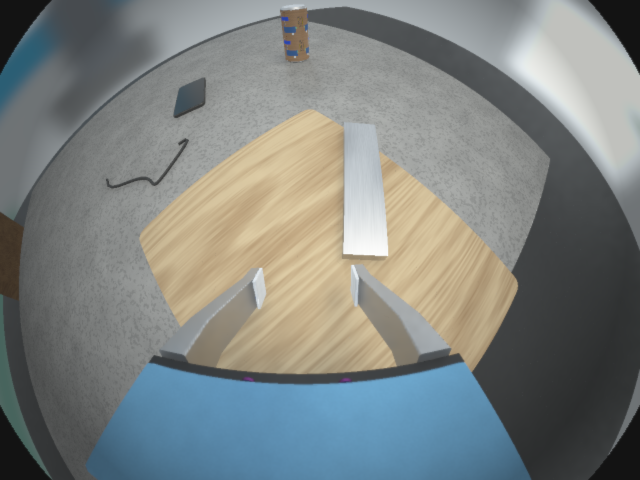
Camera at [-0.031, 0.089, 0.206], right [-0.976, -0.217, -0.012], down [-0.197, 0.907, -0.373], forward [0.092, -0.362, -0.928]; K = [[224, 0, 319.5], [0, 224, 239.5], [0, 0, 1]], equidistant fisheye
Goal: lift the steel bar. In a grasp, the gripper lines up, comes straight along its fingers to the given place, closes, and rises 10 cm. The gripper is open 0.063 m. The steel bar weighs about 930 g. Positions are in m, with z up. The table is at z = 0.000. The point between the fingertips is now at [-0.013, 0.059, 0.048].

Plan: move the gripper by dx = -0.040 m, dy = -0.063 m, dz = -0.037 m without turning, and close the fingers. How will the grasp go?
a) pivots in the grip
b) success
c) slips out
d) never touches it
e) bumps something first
a

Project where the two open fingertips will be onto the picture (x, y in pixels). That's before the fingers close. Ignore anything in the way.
[333, 234] and [396, 232]

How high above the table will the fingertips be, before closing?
0.011 m

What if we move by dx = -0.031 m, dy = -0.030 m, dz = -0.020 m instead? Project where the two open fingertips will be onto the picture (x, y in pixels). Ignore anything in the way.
[315, 259] and [389, 256]

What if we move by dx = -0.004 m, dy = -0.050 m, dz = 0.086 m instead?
[262, 141] and [394, 138]
